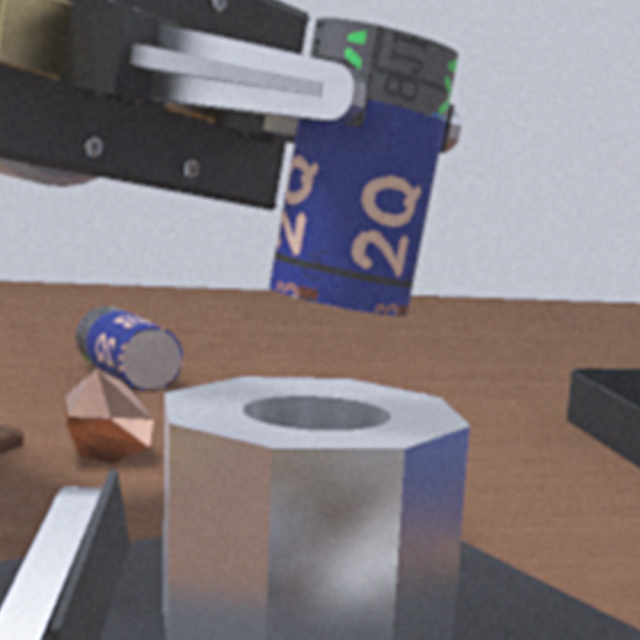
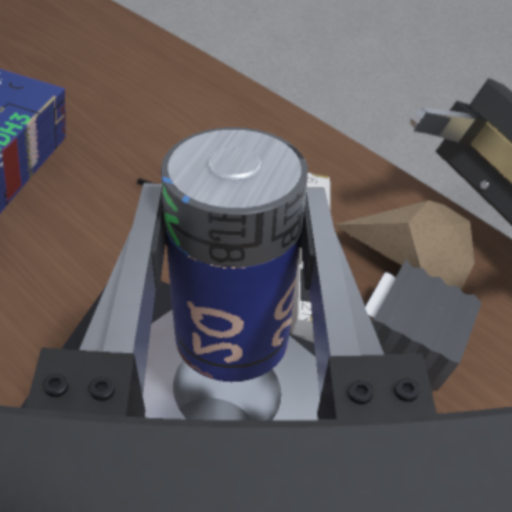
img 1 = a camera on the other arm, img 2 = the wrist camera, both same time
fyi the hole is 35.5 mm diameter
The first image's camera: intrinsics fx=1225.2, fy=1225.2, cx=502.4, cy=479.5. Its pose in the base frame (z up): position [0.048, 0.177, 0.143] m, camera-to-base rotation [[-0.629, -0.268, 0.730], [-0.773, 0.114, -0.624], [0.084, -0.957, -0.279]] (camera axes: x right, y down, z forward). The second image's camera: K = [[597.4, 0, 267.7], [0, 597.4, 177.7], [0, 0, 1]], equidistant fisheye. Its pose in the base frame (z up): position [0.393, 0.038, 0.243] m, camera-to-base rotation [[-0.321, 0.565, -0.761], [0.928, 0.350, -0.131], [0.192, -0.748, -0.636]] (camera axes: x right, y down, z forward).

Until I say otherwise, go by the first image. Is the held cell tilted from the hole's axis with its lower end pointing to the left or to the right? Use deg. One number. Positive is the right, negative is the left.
-8.0
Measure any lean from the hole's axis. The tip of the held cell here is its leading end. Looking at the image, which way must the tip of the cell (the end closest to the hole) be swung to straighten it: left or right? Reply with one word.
right
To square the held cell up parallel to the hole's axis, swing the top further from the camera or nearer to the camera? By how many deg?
Nearer, 4.0°
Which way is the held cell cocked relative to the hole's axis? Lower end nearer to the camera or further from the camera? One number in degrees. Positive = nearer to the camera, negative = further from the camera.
4.0
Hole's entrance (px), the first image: [317, 412]
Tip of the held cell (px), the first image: [338, 302]
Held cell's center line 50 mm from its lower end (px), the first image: [379, 86]
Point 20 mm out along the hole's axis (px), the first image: [320, 330]
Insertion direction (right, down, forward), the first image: [-0.08, 0.96, 0.28]
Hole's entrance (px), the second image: [227, 389]
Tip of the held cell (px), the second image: [231, 336]
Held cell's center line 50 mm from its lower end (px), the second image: [233, 203]
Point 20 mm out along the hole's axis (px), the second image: [237, 357]
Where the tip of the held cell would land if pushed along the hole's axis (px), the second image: [219, 381]
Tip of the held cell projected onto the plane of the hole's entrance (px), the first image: [333, 412]
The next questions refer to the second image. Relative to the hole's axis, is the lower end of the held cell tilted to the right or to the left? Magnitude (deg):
Right, 8.7°
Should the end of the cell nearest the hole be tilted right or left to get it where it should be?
left
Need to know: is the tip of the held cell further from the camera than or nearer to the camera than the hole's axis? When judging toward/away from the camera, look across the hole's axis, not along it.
Further
